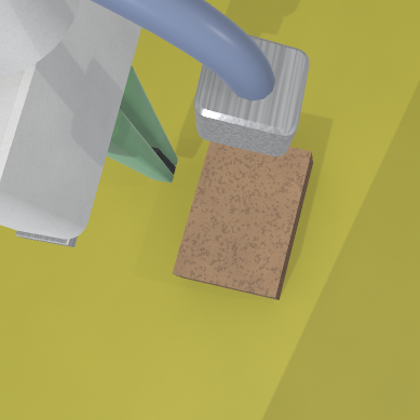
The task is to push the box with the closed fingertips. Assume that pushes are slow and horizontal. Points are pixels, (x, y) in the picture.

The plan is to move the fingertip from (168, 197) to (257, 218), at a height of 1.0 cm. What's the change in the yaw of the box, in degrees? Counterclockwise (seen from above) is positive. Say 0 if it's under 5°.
0
